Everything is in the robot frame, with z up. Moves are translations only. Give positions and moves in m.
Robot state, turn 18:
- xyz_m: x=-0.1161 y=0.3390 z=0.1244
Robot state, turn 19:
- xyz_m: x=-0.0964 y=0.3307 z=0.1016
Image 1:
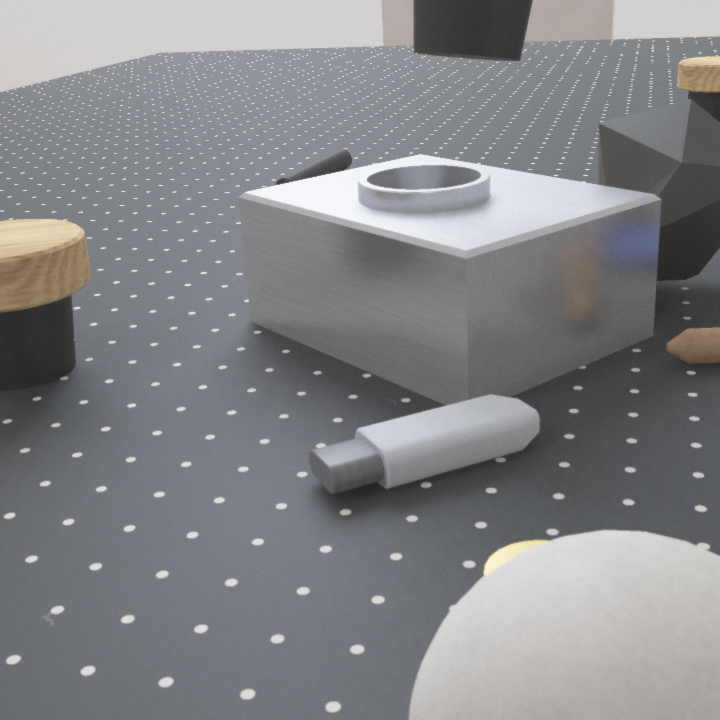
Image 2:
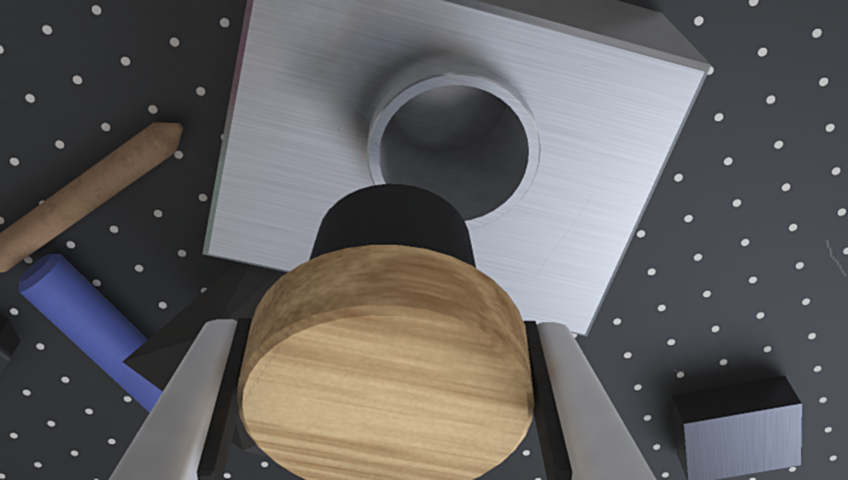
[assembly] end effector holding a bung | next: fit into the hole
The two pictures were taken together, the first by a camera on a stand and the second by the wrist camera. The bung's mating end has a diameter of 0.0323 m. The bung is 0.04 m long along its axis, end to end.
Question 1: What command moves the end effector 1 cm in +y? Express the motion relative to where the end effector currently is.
x=0.0000 y=0.0100 z=0.0000
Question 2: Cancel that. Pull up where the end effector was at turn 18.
x=-0.1161 y=0.3390 z=0.1244
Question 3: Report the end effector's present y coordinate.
0.3307 m
